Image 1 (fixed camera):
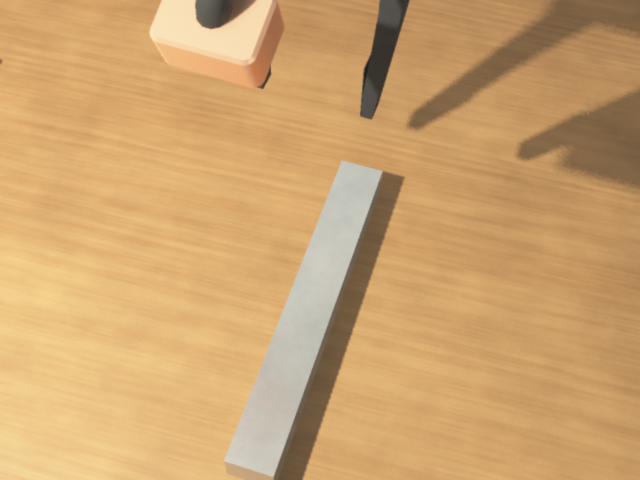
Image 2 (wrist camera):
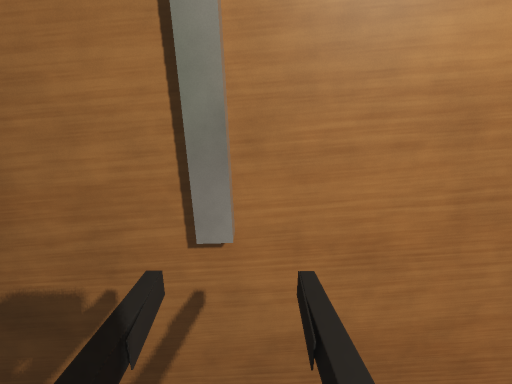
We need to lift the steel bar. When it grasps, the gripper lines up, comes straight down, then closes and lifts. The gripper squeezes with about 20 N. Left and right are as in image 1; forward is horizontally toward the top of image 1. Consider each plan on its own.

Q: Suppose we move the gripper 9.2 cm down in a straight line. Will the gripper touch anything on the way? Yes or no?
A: No

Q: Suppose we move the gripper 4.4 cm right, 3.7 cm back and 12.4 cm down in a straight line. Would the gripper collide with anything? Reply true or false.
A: true

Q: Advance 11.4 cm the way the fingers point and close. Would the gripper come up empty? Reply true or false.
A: true
